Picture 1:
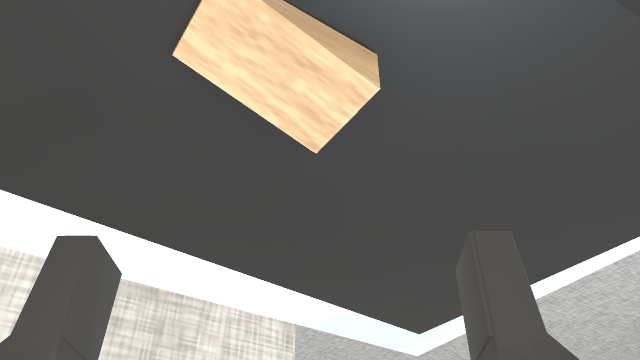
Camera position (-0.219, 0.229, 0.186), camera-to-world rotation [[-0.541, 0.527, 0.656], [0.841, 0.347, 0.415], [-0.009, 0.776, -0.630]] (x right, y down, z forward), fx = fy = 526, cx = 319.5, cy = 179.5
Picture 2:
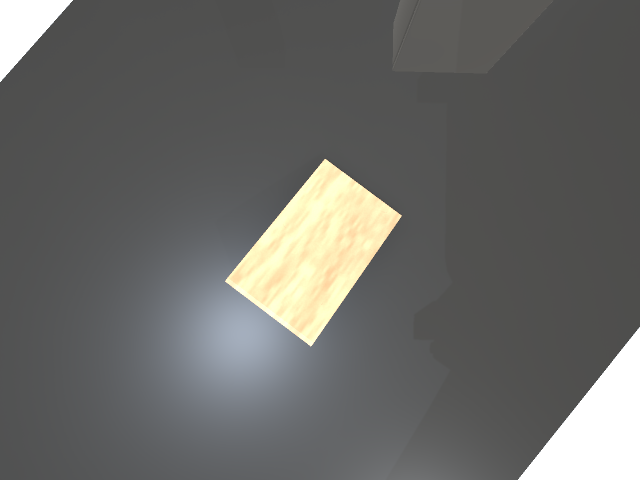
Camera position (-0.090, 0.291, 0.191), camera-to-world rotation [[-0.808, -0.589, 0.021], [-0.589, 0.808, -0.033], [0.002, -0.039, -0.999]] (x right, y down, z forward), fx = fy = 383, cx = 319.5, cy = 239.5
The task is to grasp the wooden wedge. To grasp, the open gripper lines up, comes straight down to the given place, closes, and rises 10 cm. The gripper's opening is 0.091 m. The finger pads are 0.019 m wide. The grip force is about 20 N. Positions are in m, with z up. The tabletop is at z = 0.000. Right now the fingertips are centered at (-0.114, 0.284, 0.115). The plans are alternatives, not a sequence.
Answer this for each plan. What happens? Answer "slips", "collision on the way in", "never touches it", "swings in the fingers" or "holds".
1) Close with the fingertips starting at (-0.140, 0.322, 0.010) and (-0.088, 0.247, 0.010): slips
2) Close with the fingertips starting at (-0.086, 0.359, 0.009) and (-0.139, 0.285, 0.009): slips
